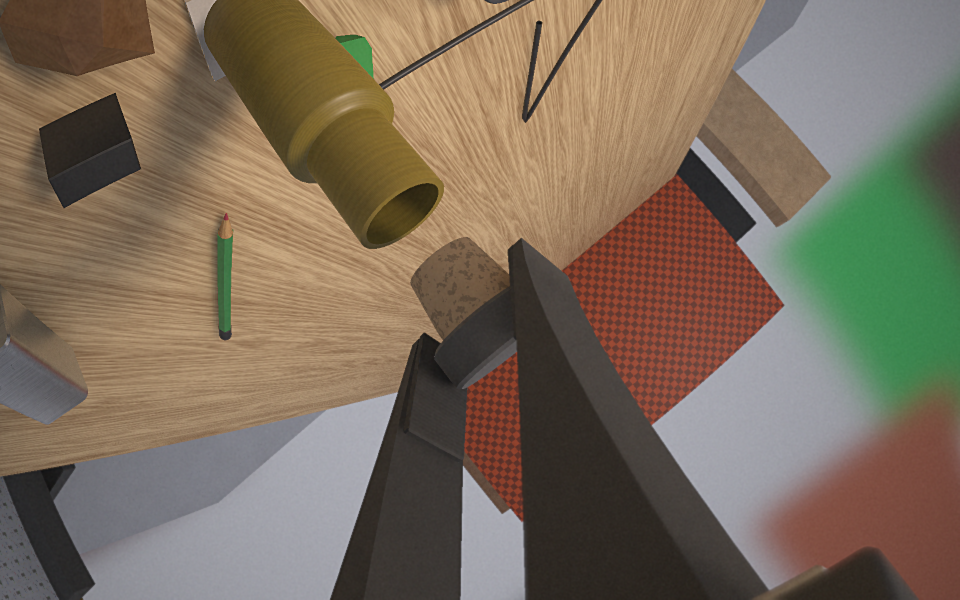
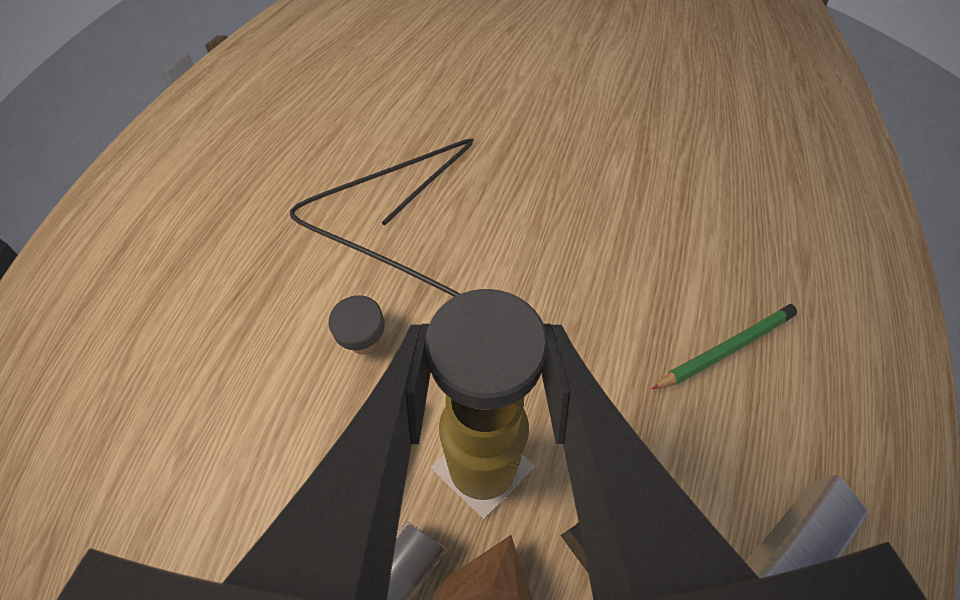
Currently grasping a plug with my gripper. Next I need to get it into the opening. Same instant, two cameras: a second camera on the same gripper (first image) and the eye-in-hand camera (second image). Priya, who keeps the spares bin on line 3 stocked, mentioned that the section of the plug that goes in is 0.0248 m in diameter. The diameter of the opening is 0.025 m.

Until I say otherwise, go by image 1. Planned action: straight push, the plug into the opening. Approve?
Yes. It's lined up and straight, so guide it straight in.
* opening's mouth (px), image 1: [403, 214]
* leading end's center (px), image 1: [441, 262]
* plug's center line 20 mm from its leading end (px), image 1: [486, 319]
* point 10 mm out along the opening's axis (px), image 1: [423, 240]
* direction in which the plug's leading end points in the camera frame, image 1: [-0.61, -0.77, 0.18]
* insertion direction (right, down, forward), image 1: [-0.61, -0.77, 0.18]
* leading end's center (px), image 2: [485, 380]
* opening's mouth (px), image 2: [484, 399]
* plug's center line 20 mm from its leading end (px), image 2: [486, 355]
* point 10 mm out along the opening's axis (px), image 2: [485, 389]
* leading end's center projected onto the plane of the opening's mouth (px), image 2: [485, 400]
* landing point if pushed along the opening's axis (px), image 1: [403, 214]
